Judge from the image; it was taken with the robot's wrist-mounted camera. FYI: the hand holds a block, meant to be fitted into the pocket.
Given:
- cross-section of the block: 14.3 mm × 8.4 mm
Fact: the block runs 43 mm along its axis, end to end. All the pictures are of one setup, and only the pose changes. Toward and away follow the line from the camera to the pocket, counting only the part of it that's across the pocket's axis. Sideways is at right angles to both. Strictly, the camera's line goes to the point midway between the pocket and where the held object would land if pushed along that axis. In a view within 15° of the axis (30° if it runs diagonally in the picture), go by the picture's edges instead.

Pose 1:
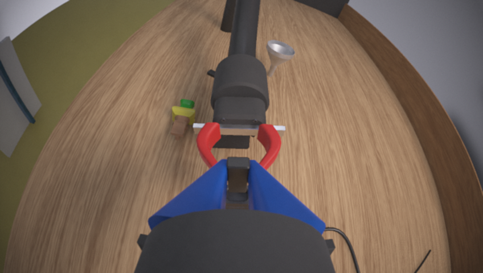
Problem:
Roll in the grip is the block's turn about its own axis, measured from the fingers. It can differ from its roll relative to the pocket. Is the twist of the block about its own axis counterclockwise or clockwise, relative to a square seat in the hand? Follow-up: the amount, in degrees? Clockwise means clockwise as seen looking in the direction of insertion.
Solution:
0 degrees

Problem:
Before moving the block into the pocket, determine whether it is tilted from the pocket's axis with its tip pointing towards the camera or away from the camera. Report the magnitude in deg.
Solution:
0 degrees

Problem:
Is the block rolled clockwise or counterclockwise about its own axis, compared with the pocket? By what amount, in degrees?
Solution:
0 degrees

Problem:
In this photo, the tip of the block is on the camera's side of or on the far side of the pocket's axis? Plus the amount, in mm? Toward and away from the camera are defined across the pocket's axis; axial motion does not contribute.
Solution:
0.0 mm

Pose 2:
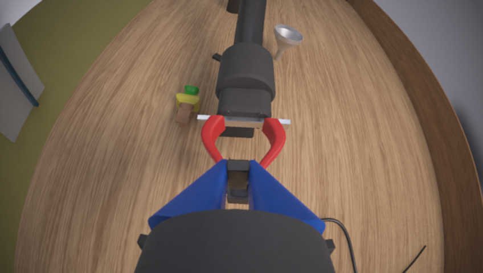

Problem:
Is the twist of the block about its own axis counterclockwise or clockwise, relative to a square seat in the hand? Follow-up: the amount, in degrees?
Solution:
0 degrees

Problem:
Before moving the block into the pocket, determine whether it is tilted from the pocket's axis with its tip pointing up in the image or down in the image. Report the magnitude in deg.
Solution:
0 degrees

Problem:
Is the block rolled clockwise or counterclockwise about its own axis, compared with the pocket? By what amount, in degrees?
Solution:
Counterclockwise, 2 degrees

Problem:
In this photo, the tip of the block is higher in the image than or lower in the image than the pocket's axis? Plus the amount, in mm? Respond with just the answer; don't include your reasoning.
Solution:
Higher, 0.1 mm

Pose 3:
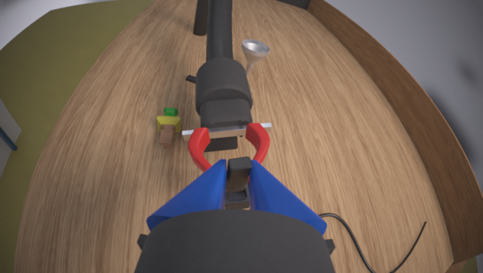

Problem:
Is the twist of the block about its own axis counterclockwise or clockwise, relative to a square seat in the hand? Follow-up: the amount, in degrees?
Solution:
Counterclockwise, 14 degrees

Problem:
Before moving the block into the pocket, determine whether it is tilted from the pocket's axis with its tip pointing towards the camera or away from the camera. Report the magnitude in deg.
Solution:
Away, 2 degrees

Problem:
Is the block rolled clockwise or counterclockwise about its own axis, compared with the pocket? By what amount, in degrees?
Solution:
Counterclockwise, 5 degrees

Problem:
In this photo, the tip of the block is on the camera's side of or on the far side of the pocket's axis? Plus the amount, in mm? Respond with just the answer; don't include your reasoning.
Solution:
Camera's side, 1.8 mm

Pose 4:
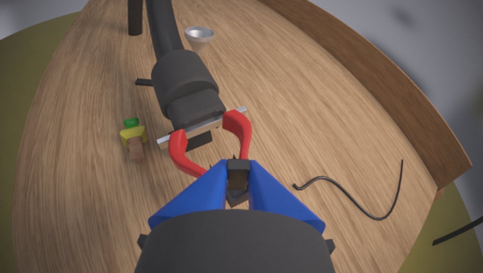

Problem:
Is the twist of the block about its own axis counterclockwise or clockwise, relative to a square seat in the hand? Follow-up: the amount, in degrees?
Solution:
Counterclockwise, 1 degree

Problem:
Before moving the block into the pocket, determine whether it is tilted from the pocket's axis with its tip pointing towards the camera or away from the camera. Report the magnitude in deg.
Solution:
Away, 1 degree

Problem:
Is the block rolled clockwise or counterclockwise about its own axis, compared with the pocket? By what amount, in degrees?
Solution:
Clockwise, 28 degrees

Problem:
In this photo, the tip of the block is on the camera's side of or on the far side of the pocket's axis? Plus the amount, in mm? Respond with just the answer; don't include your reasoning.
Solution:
Camera's side, 1.1 mm

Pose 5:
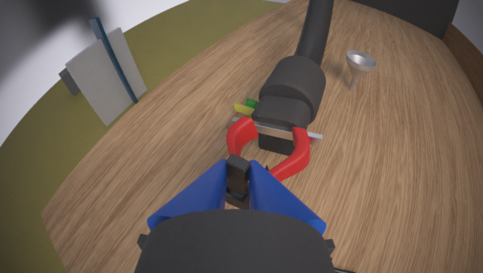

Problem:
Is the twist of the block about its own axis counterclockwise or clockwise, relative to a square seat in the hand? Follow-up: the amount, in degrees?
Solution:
Clockwise, 28 degrees

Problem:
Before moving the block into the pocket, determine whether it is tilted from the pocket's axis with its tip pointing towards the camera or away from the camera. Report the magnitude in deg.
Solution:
Away, 13 degrees

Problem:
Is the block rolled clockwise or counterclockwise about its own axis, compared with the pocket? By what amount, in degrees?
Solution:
0 degrees

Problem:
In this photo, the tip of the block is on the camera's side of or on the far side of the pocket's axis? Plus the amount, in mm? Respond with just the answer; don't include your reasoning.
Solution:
Camera's side, 2.8 mm

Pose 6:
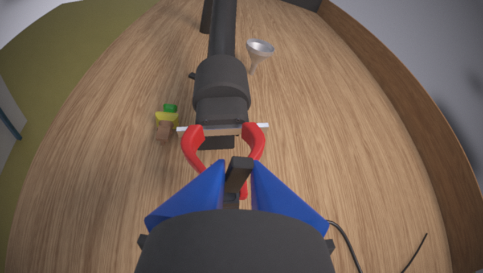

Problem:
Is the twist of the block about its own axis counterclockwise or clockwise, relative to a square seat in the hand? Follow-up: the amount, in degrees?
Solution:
Counterclockwise, 4 degrees

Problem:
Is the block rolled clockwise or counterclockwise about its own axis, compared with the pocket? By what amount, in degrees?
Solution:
Clockwise, 2 degrees

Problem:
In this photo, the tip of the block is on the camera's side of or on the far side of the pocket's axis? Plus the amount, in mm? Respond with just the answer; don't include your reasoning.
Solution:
Camera's side, 0.7 mm
